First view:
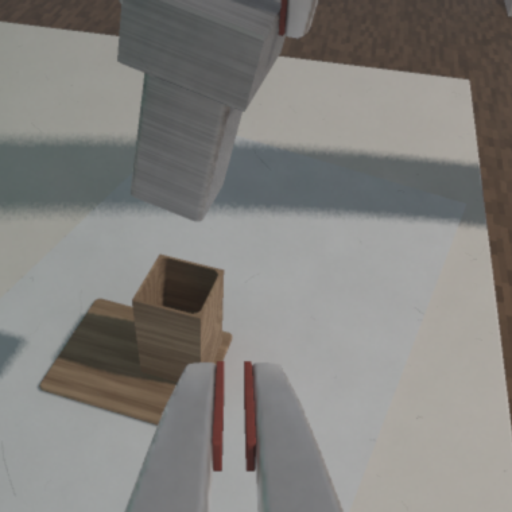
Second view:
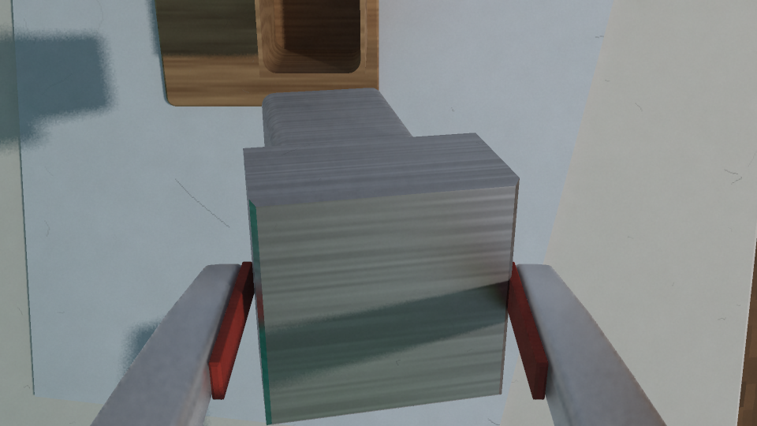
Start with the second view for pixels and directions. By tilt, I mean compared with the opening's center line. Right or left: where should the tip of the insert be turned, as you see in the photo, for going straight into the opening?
right

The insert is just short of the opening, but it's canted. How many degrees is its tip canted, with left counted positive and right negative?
+11°

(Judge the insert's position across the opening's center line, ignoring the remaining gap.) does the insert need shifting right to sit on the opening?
no

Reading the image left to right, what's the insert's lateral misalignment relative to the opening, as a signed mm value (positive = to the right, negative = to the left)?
+9.6 mm

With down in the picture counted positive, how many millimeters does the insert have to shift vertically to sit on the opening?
-18.1 mm
